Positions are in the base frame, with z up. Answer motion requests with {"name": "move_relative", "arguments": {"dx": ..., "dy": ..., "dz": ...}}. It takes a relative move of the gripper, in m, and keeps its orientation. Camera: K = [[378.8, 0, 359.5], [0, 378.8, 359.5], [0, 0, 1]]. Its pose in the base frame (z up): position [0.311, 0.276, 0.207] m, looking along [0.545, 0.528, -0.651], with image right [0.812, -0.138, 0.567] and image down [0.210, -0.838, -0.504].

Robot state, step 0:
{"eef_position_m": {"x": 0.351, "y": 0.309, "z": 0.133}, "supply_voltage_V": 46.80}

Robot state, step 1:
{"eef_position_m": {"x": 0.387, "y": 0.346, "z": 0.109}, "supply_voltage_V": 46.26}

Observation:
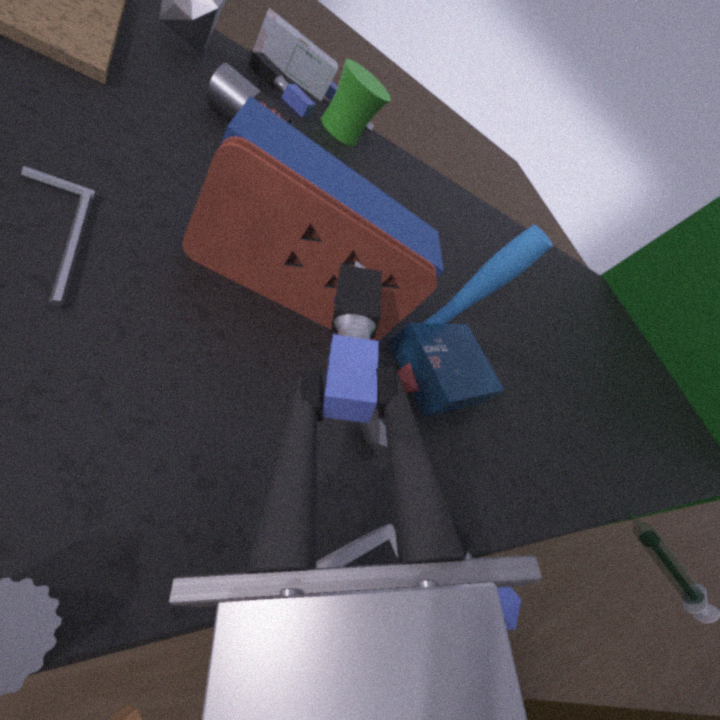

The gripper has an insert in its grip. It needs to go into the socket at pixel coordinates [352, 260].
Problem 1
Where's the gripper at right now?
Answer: {"x": 0.387, "y": 0.346, "z": 0.109}
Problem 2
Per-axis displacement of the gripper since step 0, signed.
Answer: {"x": 0.036, "y": 0.037, "z": -0.024}
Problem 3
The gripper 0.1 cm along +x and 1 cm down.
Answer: {"name": "move_relative", "arguments": {"dx": 0.001, "dy": 0.000, "dz": -0.010}}
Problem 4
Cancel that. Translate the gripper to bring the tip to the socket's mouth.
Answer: {"name": "move_relative", "arguments": {"dx": 0.010, "dy": 0.026, "dz": -0.015}}
